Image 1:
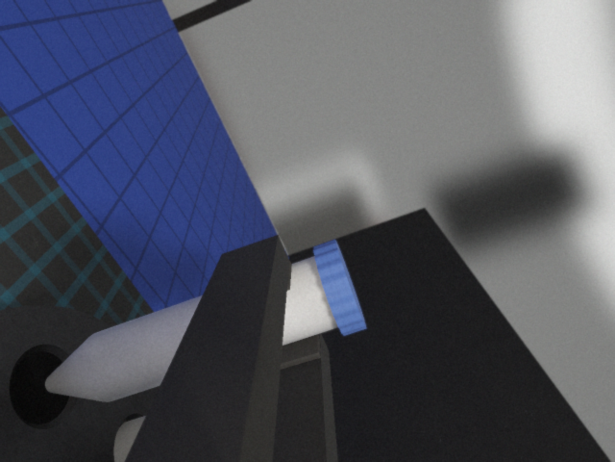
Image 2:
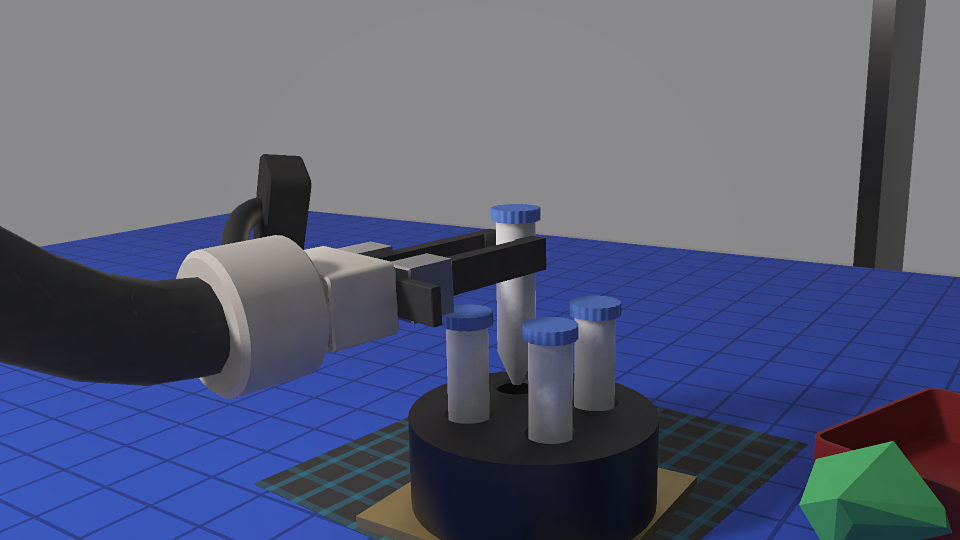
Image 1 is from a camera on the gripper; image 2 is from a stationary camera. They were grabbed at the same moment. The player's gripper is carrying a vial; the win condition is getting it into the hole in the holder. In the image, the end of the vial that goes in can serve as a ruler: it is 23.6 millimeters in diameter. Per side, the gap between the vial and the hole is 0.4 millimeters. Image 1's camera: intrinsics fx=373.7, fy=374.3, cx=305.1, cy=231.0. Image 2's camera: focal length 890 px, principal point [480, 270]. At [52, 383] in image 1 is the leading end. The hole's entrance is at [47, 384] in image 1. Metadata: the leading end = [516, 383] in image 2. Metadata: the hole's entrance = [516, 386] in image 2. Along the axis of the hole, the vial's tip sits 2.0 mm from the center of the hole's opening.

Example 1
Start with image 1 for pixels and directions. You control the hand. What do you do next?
It's lined up and straight, so guide it straight in.
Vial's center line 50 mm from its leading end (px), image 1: [181, 340]
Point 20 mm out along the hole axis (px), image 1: [97, 367]
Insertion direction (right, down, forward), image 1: [-0.94, 0.33, 0.11]
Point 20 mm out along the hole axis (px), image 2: [516, 355]
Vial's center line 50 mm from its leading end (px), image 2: [516, 305]
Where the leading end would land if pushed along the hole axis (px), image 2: [516, 386]
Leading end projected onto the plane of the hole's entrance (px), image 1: [47, 385]
